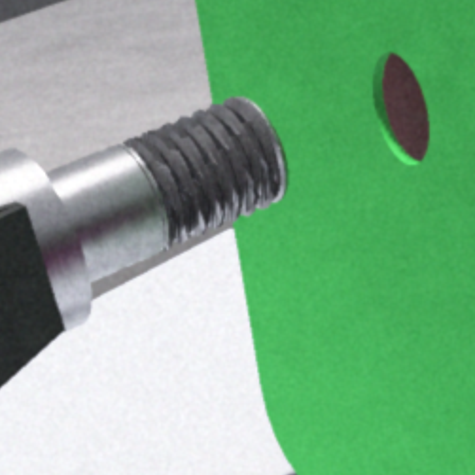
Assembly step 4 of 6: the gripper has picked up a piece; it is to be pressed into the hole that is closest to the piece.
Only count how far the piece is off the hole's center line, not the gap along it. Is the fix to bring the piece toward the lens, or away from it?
Away from the lens, 2.4 mm.
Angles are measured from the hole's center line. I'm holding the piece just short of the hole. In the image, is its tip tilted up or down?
Up
